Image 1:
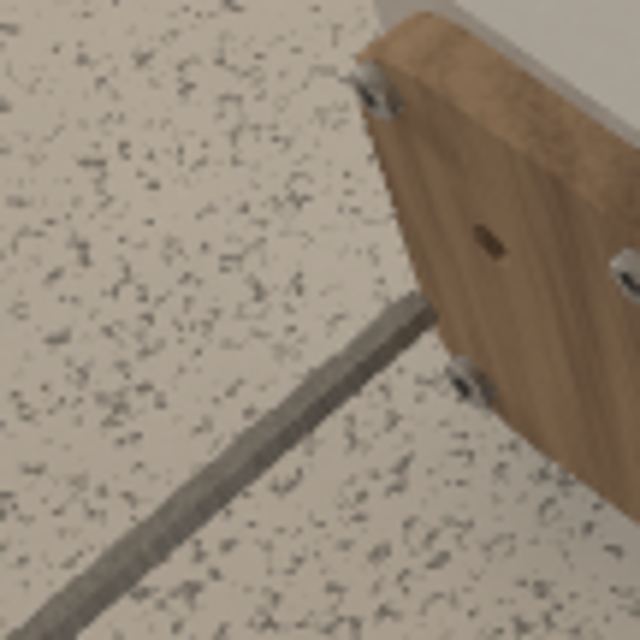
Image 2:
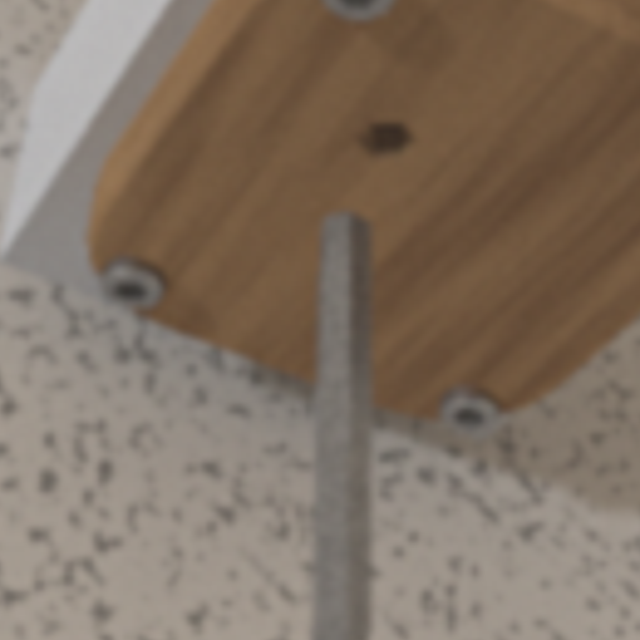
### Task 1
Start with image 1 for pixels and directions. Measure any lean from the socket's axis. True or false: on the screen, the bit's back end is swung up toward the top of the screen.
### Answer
False

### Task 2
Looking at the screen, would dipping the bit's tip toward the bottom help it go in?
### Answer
Yes

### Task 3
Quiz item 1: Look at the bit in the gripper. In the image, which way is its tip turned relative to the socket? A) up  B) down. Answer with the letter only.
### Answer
A

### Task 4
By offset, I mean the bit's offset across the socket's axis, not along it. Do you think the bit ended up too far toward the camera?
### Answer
No

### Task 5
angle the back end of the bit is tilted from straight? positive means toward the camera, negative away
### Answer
+2°
